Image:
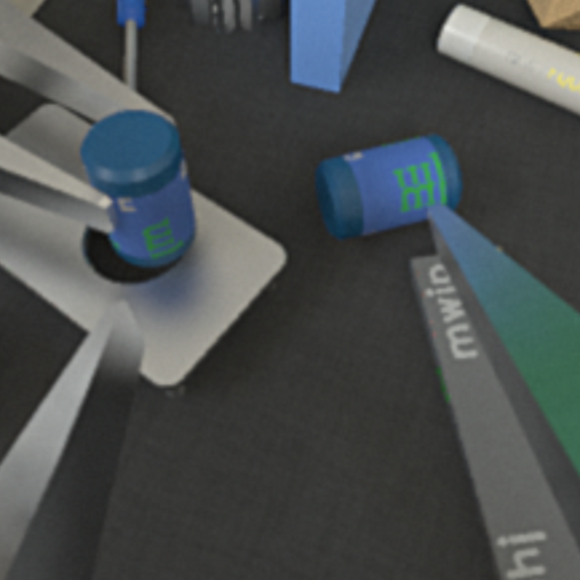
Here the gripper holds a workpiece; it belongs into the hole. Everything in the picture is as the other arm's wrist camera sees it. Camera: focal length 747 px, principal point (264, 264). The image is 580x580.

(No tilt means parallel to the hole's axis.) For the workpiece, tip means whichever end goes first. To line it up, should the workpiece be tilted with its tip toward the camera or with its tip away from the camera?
Tilt it 2.9° with its tip away from the camera.

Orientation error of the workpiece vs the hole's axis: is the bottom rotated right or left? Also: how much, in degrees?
0.1° right

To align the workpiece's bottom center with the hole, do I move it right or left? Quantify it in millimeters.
6.3 mm left

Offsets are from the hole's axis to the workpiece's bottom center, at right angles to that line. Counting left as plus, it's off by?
-6.3 mm

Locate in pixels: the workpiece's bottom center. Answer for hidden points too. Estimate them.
(155, 234)

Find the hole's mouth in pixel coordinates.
(135, 238)

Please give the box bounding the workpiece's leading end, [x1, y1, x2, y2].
[119, 206, 191, 264]

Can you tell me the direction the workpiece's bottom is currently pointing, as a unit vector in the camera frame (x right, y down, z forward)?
[0.05, 0.56, 0.83]

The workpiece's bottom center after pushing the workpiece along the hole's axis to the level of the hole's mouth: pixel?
(155, 235)

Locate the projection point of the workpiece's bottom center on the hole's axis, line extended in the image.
(134, 236)

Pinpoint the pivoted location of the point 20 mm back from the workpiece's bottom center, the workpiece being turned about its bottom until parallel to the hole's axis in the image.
(144, 195)
